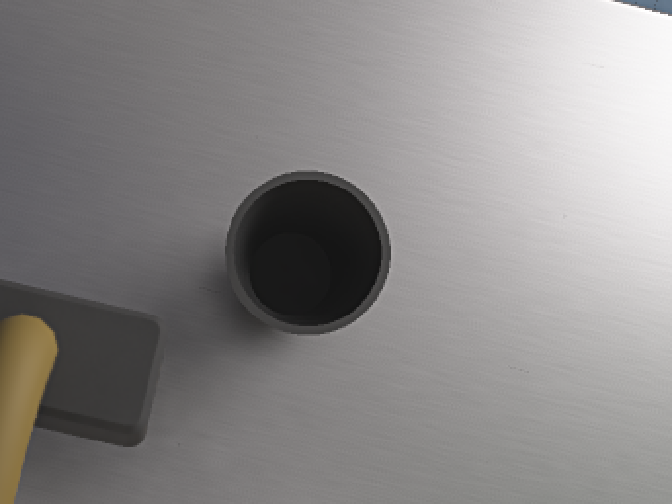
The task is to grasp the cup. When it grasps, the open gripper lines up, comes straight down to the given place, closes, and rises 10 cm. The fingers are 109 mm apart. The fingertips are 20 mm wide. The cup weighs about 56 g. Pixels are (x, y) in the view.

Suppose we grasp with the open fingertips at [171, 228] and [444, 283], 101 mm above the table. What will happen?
The fingers miss it, and close on air.
